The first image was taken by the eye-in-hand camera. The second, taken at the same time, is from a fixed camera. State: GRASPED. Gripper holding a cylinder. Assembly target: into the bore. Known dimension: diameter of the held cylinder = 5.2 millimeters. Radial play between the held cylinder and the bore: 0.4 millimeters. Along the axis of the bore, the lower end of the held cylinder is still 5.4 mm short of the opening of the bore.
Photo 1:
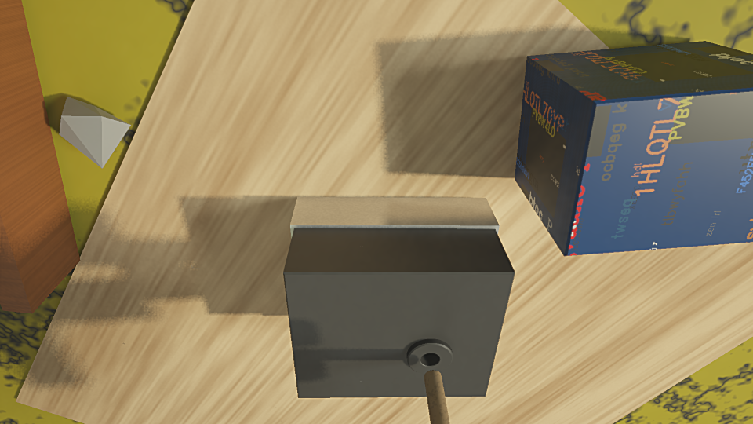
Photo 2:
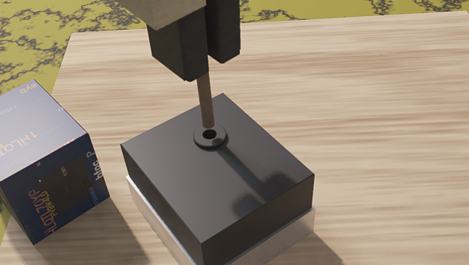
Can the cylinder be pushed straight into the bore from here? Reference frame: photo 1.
Yes. It's lined up and straight, so slide it straight in.
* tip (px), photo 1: (432, 374)
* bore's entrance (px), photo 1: (430, 359)
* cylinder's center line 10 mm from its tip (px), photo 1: (437, 404)
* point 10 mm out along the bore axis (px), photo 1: (434, 387)
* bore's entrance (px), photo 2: (209, 134)
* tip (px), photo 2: (208, 125)
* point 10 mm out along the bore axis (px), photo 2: (207, 117)
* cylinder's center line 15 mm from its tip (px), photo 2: (205, 98)
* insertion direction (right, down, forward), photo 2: [0.05, 0.71, 0.70]
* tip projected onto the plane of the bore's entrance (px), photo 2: (209, 134)
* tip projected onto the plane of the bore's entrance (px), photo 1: (429, 359)
